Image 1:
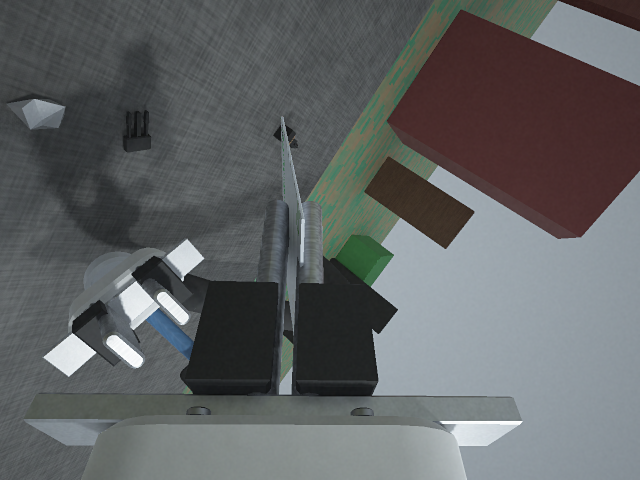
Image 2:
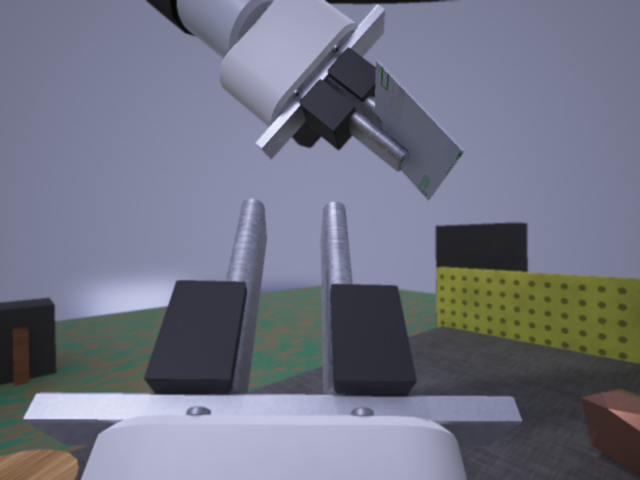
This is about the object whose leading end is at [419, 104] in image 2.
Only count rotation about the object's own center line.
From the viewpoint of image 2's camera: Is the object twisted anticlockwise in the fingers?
no
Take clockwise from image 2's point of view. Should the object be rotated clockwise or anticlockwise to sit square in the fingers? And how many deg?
9 degrees anticlockwise
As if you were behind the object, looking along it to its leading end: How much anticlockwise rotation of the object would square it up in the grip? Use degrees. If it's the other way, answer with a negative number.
-9
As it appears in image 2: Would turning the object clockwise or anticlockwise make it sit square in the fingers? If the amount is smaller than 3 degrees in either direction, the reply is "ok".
anticlockwise
